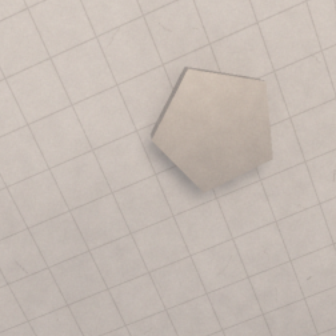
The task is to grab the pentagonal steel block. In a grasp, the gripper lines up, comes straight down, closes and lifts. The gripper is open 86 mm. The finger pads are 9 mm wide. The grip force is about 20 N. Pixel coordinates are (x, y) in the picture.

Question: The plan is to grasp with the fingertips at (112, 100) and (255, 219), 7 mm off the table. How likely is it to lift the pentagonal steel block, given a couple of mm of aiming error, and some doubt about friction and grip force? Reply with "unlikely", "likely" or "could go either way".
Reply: likely
